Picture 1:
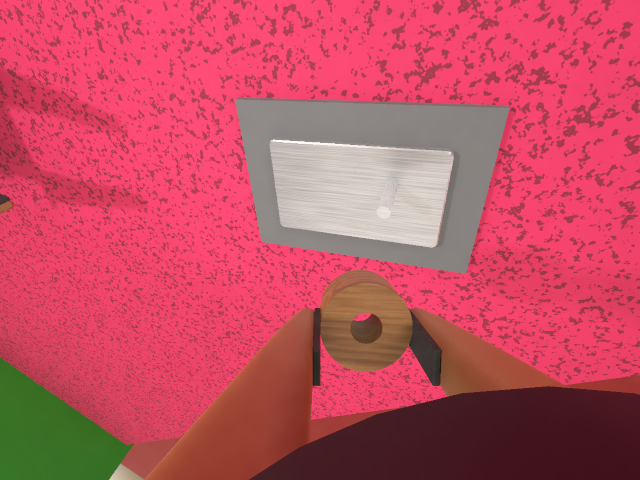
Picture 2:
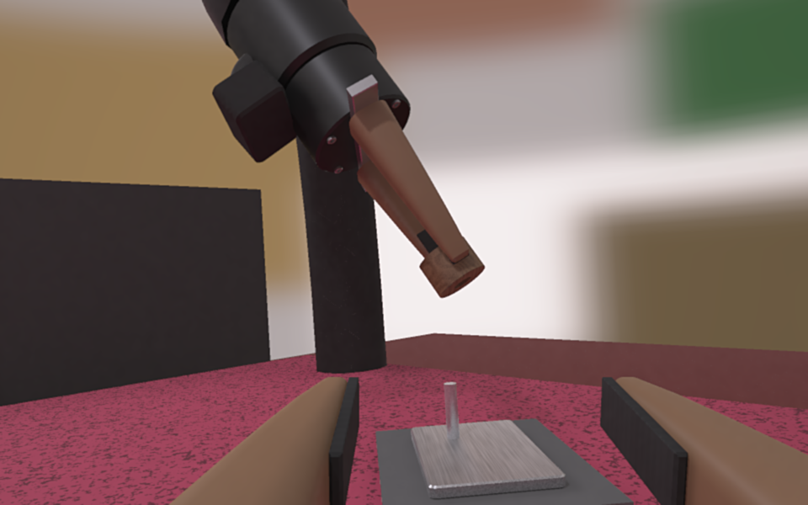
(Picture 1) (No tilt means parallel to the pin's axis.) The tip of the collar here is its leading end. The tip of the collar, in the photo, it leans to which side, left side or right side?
left
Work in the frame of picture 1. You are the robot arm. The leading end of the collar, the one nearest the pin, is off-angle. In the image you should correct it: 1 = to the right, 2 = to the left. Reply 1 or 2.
1
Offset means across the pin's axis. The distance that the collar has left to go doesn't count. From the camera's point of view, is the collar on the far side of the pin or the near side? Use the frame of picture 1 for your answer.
The far side
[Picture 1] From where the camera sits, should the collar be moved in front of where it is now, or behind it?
in front
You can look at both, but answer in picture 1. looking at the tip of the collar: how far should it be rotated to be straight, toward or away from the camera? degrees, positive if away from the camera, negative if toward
-32°
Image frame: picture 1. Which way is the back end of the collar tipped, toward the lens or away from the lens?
Toward the lens
